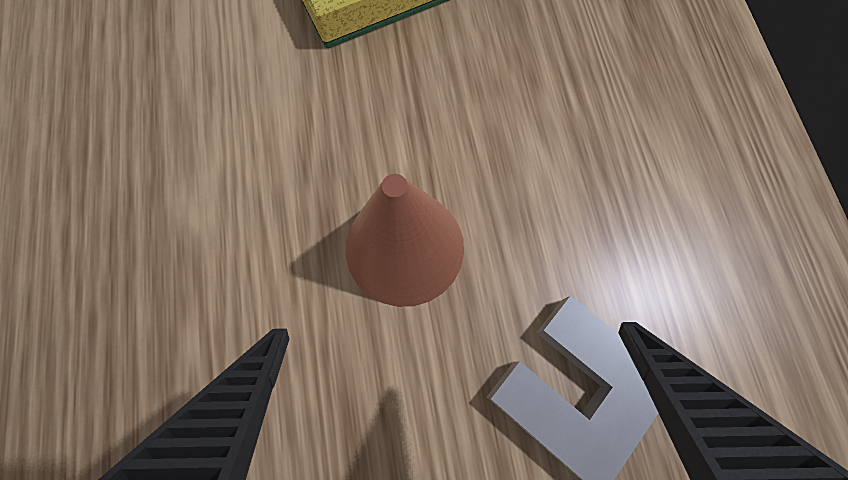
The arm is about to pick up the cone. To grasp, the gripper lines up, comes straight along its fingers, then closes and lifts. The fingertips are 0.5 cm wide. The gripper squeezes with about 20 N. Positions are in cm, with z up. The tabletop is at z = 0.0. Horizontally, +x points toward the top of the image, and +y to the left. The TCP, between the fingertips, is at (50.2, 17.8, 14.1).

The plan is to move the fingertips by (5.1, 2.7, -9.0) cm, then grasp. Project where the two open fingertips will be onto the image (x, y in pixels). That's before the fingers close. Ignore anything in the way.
(295, 251) and (492, 248)

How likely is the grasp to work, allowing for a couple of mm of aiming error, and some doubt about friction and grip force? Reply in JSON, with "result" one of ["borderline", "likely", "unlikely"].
{"result": "unlikely"}

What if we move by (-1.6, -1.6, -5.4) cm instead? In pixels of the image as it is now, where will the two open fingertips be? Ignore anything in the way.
(358, 379) and (608, 374)
